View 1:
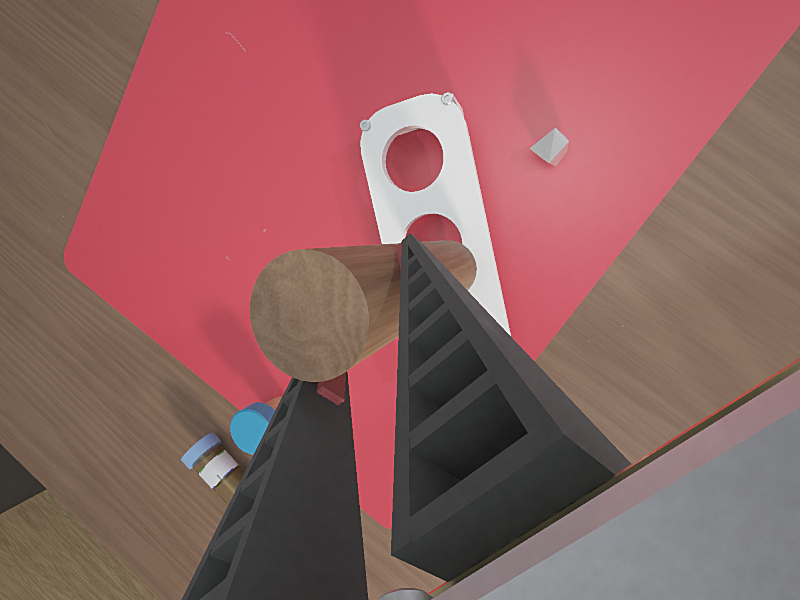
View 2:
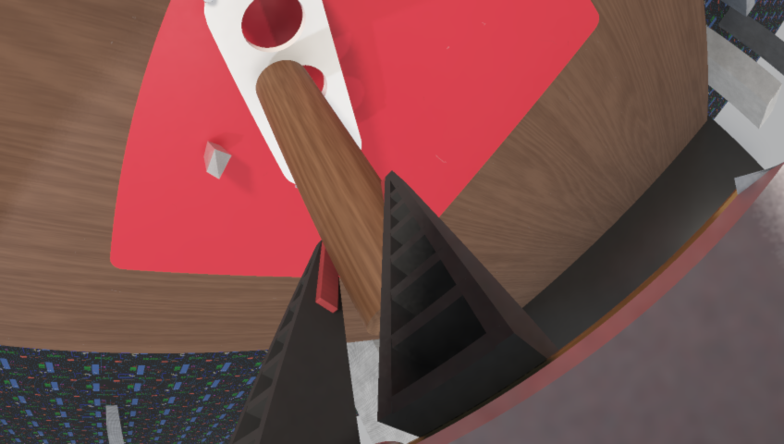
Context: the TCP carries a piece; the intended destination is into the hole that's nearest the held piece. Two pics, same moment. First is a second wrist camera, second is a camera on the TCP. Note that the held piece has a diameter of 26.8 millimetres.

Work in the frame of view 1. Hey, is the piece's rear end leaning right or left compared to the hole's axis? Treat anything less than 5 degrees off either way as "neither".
neither
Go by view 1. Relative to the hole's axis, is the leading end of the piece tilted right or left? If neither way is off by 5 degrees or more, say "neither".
neither
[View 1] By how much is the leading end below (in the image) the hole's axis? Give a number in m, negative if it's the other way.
0.0107
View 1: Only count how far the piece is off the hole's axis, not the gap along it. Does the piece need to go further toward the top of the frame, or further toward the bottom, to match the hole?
Further toward the top
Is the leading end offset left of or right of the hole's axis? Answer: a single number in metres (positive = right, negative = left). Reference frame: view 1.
0.0100
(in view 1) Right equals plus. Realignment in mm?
-10.0 mm
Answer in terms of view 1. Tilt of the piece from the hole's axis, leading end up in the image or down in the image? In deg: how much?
down, 1 degree
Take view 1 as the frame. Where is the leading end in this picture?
x=448, y=269
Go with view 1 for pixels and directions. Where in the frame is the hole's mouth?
x=431, y=245
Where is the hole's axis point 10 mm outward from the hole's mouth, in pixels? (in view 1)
x=426, y=246
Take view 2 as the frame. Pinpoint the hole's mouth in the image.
x=299, y=91
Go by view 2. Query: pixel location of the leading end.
x=282, y=84
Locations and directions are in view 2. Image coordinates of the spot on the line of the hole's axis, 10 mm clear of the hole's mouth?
x=304, y=100
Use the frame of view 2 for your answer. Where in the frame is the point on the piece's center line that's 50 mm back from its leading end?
x=314, y=143
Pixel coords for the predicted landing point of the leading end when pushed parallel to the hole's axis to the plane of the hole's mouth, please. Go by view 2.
x=279, y=77
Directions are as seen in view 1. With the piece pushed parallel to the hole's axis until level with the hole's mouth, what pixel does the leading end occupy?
x=451, y=267
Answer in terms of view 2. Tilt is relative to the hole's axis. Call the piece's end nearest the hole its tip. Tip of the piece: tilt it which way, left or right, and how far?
2° to the right
